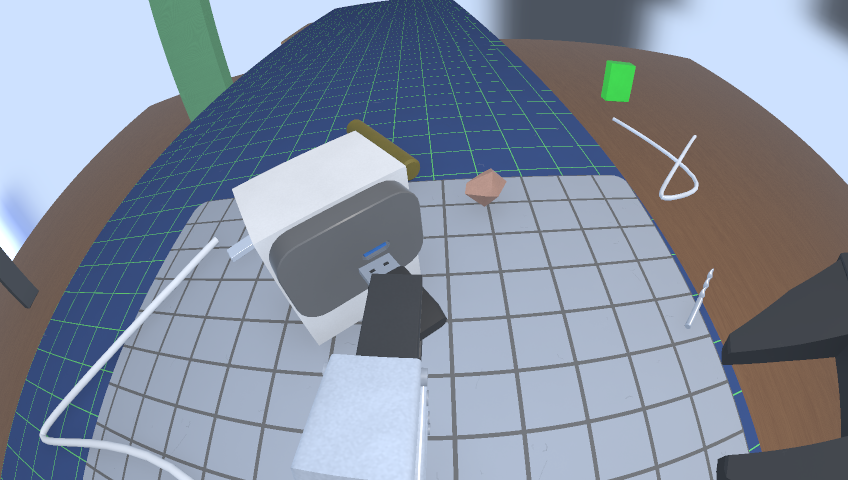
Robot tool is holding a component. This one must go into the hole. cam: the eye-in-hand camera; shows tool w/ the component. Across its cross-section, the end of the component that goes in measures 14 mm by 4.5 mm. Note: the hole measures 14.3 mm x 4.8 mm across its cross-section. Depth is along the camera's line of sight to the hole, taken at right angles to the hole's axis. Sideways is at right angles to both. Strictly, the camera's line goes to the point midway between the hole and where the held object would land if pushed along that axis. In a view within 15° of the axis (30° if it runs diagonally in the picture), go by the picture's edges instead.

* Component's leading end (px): [374, 263]
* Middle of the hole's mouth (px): [376, 251]
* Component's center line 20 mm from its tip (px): [402, 298]
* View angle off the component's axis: 54.8°
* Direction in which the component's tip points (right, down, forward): [-0.61, -0.58, 0.54]
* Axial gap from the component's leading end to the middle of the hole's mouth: 11.2 mm
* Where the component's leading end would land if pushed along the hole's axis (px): [360, 248]

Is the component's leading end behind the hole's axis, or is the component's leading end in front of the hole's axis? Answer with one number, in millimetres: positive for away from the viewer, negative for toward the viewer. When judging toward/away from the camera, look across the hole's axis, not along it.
-8.3

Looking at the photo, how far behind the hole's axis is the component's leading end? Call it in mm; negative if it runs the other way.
-8.3

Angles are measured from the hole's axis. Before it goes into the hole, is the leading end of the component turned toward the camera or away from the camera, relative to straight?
toward

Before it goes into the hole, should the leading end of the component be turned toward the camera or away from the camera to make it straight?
away
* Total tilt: 4.1°
